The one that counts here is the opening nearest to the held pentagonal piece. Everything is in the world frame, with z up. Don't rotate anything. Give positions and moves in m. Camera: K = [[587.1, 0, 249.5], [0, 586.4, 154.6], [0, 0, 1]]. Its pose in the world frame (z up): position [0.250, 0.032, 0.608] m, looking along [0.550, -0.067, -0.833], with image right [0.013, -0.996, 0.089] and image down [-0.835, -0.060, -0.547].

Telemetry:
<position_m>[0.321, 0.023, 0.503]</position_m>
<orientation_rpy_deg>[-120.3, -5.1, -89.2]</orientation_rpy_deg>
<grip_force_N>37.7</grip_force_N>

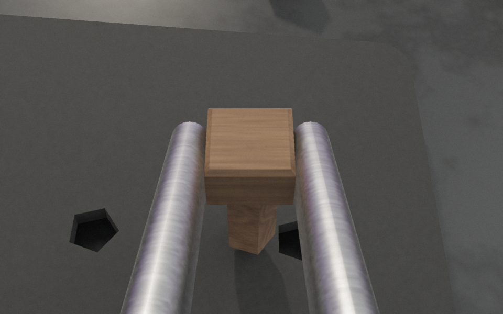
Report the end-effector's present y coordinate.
0.023
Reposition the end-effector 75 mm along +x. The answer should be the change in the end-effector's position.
[0.075, 0.000, 0.000]
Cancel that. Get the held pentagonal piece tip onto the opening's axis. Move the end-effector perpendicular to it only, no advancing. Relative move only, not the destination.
[0.001, -0.013, 0.000]
